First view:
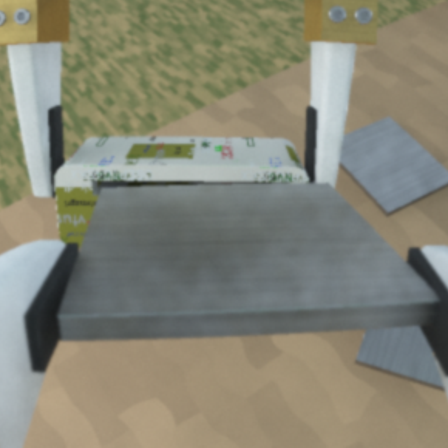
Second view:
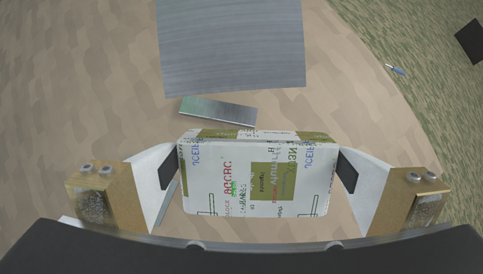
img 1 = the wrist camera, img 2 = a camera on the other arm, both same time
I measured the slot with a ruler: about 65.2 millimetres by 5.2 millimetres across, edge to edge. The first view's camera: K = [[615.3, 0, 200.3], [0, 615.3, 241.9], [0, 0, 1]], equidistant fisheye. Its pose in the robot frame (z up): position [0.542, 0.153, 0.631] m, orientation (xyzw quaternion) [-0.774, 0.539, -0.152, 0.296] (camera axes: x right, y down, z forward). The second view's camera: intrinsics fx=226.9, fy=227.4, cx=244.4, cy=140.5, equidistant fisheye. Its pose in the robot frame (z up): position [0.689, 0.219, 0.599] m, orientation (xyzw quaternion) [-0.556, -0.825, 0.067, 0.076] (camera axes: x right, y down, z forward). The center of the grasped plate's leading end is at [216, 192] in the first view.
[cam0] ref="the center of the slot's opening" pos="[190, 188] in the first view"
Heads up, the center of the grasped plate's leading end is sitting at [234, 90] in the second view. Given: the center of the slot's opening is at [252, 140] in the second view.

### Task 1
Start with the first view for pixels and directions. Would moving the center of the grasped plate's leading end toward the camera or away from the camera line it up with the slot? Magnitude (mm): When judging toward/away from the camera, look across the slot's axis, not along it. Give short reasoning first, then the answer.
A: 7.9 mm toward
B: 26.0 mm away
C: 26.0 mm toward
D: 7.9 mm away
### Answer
The first view: leading end at [216, 192], slot at [190, 188]
The second view: leading end at [234, 90], slot at [252, 140]
Let g be the gap along the axis, d the offset away from the first view's camera, and s the offset to the right in the first view
s ≈ 8.0 mm
In the first view it looks -0.2 mm out along the axis: 0.3 g + 0.95 d - 0.06 s = -0.2
In the second view it looks 22.4 mm out along the axis: 0.95 g + 0.3 d + 0.03 s = 22.4
Solving: g = 25.8 mm, d = -7.9 mm
Answer: D

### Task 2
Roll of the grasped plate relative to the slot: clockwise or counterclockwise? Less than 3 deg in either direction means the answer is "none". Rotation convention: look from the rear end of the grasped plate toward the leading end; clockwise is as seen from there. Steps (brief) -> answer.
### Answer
Across its leading end, its midline runs from [102, 195] to [327, 190]
Matched to the slot, that would run from [102, 194] to [327, 191]
So it's rolled about 1° counterclockwise
Answer: none

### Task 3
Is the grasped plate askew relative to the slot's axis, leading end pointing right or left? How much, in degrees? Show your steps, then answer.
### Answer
Leading end at [216, 192]
50 mm back along its center line: [237, 257]
If it were straight, that would be at [213, 266]
The difference has a component of 22.0 px right
At about 4.83 px/mm, that's 22.0 / 4.83 = 4.6 mm
Its rear end leans asin(4.6 / 50) = 5° that way, so its leading end points left
Answer: 5 deg left

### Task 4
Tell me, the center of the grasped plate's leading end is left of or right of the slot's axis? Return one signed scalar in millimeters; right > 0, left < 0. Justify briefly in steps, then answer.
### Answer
Leading end at [216, 192], slot at [190, 188]
Gap along the axis ≈ 25.8 mm
Pushed straight in, it lands at [217, 168]
Its miss has a component of 24.8 px right
Scale that way ≈ 3.08 px/mm
Offset = 24.8 / 3.08 = 8.1 mm
Answer: 8.1

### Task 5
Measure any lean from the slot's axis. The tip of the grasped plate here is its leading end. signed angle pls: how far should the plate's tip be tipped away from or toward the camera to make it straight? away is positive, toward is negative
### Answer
-3°

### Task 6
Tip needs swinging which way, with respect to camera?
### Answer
Toward the camera.
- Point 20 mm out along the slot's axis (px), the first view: [186, 208]
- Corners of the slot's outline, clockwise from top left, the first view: [91, 180], [290, 182], [289, 197], [92, 195]
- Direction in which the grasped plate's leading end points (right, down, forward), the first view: [-0.06, -0.34, 0.94]
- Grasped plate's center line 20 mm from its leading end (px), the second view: [230, 46]
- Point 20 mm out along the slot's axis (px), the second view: [253, 101]
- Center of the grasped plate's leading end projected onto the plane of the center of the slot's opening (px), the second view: [234, 144]

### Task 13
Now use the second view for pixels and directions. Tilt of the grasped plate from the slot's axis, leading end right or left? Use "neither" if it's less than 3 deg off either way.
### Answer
Right

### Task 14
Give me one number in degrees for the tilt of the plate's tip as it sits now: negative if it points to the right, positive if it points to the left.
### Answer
-6°
